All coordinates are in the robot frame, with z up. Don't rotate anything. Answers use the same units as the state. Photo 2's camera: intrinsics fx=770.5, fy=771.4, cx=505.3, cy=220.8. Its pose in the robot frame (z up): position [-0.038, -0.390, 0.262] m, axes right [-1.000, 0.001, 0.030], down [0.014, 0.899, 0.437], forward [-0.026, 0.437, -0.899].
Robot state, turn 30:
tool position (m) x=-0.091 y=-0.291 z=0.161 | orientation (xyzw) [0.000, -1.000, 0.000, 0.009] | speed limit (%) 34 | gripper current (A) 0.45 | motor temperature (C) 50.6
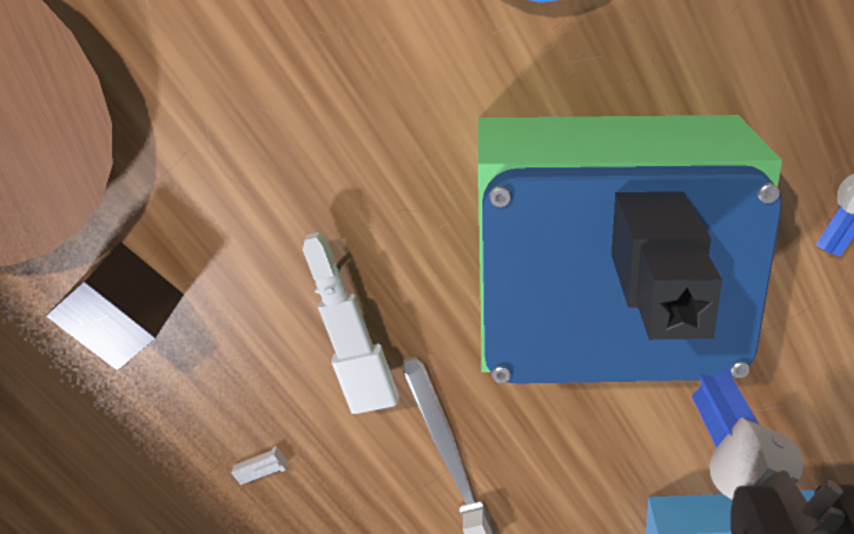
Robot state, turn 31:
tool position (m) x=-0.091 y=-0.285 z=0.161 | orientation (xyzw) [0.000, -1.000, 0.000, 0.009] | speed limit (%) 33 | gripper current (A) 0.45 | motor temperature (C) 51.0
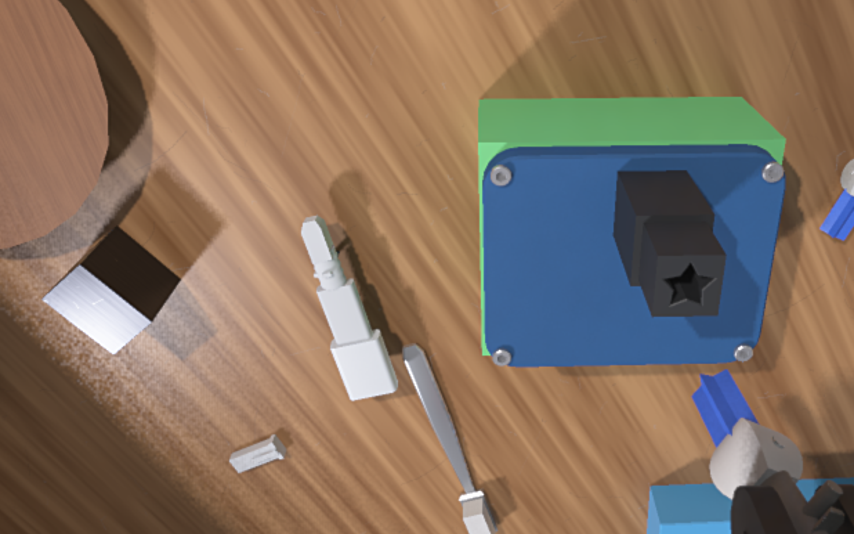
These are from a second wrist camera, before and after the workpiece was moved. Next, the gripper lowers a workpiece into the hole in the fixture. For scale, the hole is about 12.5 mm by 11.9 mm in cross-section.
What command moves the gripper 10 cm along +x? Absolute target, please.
x=0.009 y=-0.285 z=0.161
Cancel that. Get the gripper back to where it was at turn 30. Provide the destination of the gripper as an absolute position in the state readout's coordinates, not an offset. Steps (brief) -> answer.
Now at x=-0.091 y=-0.285 z=0.161
Move by x=0.000 y=-0.006 z=0.000
x: -0.091 + 0.000 = -0.091
y: -0.285 - 0.006 = -0.291
z: 0.161 + 0.000 = 0.161
Answer: x=-0.091 y=-0.291 z=0.161
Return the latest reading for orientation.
[0.000, -1.000, 0.000, 0.009]
